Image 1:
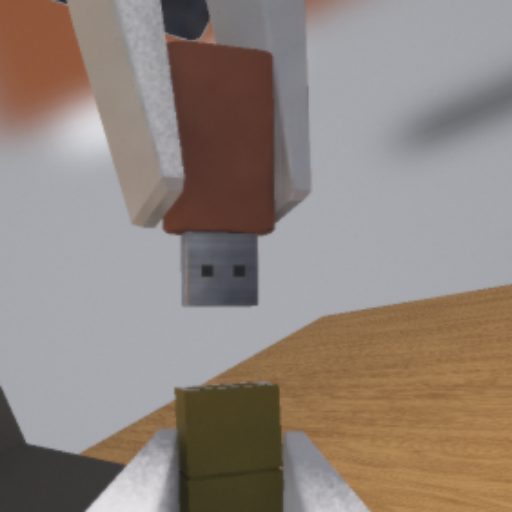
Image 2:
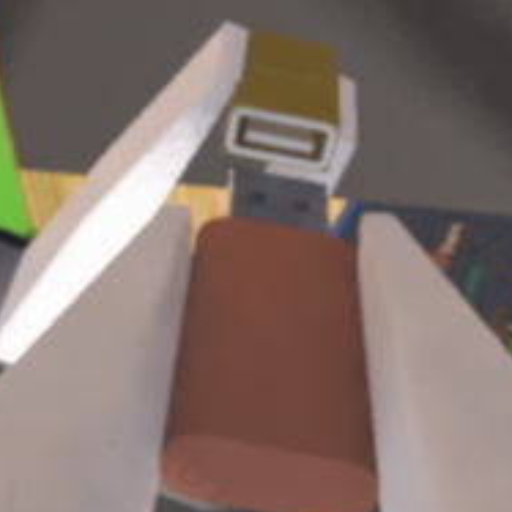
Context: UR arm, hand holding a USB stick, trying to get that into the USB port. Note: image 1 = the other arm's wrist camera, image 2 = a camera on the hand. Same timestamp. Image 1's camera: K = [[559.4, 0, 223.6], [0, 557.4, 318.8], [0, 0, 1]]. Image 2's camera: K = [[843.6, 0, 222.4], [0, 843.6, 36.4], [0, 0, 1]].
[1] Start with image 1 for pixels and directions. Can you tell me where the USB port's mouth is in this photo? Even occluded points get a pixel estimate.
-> [225, 386]

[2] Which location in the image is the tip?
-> [220, 306]

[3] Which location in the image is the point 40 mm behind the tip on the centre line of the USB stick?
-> [217, 59]

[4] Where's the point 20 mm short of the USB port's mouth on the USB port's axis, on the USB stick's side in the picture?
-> [220, 264]

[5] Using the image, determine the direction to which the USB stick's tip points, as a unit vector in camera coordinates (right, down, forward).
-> [0.01, 1.00, 0.03]

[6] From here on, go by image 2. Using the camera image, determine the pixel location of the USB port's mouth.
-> [280, 138]

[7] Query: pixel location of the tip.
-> [276, 188]

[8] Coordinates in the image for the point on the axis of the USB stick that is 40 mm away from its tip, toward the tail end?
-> [268, 475]

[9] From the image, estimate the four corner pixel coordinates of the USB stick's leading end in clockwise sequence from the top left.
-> [233, 164], [327, 182], [319, 211], [226, 193]

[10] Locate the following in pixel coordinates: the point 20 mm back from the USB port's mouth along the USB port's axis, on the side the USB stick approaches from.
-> [278, 220]

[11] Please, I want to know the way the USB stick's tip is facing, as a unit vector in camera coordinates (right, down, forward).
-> [0.07, -0.44, 0.90]

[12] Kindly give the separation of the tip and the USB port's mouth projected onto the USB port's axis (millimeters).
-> 13.0 mm

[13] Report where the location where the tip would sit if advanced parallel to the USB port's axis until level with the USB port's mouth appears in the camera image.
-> [278, 138]

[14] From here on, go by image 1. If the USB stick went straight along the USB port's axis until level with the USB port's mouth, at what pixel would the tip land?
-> [223, 386]

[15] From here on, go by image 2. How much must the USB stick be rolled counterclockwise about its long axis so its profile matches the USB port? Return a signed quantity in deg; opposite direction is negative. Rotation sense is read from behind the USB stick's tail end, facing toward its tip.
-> 0

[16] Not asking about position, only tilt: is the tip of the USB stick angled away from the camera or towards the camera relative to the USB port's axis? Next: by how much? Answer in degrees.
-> towards, 4 degrees

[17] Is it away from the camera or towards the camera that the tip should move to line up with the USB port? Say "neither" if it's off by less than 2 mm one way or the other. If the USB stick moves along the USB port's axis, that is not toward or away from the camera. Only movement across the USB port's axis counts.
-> neither

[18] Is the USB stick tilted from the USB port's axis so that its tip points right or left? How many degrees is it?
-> 0 degrees

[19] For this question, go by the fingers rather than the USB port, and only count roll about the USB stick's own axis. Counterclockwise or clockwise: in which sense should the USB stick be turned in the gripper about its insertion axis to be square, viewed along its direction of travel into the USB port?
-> Counterclockwise

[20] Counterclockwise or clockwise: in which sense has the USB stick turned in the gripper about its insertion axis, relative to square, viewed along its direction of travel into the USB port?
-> Clockwise
